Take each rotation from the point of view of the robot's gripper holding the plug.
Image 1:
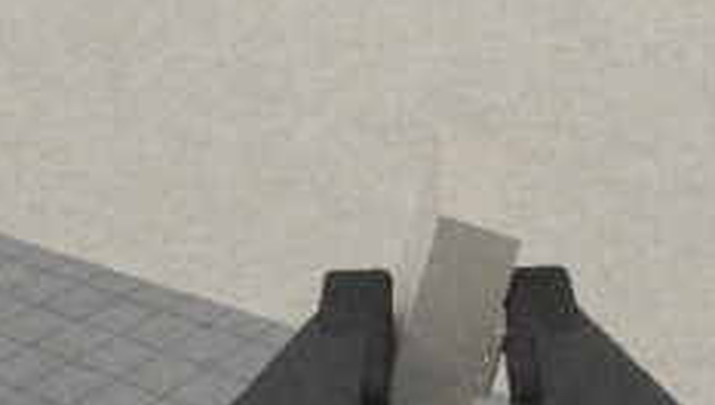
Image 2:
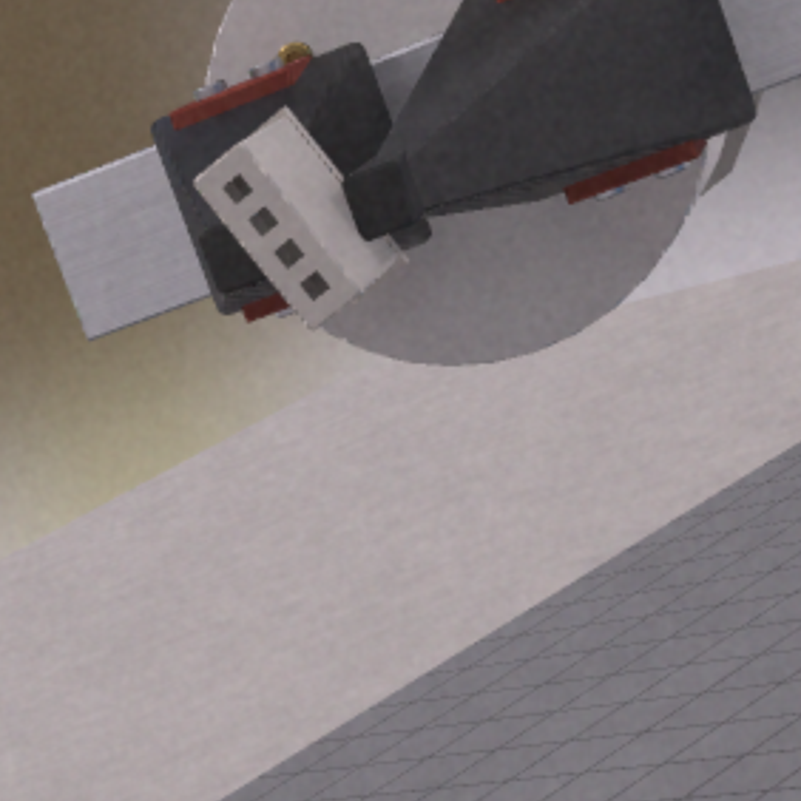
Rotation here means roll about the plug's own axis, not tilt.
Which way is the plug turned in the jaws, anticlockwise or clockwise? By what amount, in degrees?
clockwise, 18.5°
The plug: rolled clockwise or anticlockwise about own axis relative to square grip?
clockwise
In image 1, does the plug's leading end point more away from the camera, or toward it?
away
